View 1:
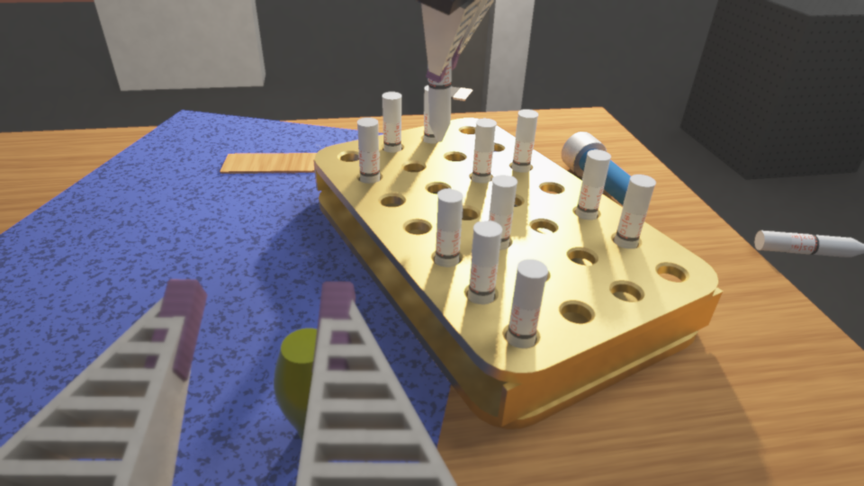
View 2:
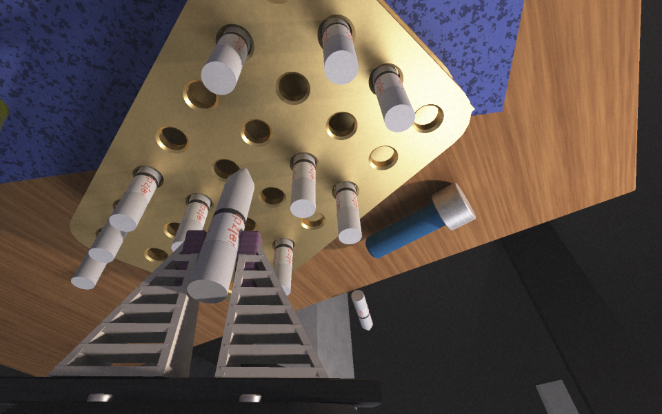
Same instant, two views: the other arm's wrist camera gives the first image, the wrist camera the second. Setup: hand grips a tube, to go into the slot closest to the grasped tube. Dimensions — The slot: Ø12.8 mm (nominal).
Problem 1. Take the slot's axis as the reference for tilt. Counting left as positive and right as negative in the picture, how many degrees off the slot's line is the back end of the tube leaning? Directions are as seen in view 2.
2°

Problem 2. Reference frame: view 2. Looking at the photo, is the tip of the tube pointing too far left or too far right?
It's pointing too far right.

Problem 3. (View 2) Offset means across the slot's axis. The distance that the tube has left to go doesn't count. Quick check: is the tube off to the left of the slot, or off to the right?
It's off to the left.

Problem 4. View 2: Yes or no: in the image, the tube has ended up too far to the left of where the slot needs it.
Yes

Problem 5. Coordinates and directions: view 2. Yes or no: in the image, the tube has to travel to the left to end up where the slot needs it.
No
